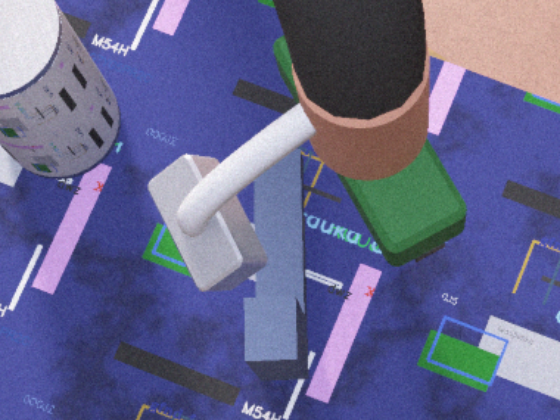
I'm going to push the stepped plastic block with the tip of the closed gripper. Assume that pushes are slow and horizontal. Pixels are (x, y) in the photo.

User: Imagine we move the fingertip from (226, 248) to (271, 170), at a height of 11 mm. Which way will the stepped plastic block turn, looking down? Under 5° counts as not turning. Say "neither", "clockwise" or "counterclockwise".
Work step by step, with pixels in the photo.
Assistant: In the photo, it goes mostly up.
The center of mass is at (278, 292). Projected to the push's height, it's at (280, 296).
The push's line passes left of the center of mass.
Pushing up, left of the center of mass, turns it clockwise.
Answer: clockwise
